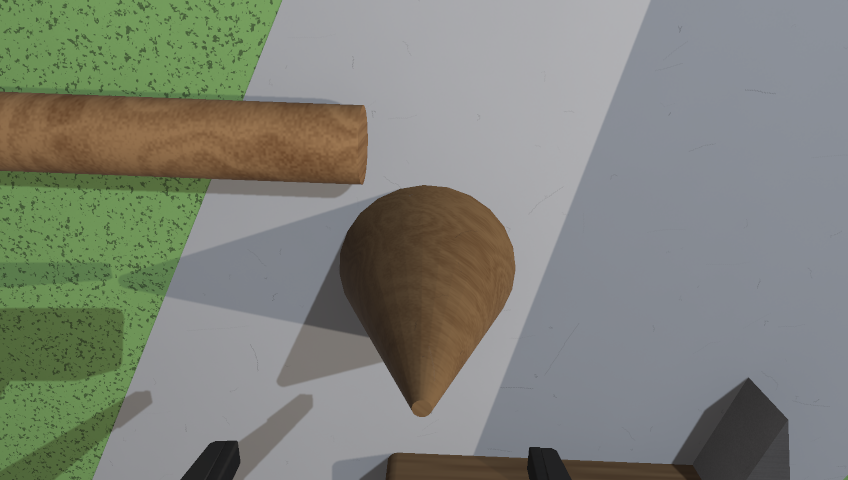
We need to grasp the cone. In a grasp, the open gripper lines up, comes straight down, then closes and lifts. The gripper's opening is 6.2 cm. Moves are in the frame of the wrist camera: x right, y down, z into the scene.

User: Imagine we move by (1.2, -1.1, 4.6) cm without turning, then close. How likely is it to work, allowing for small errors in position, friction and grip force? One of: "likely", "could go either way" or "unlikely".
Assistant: likely

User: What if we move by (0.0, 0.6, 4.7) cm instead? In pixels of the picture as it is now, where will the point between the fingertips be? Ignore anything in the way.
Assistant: (394, 410)
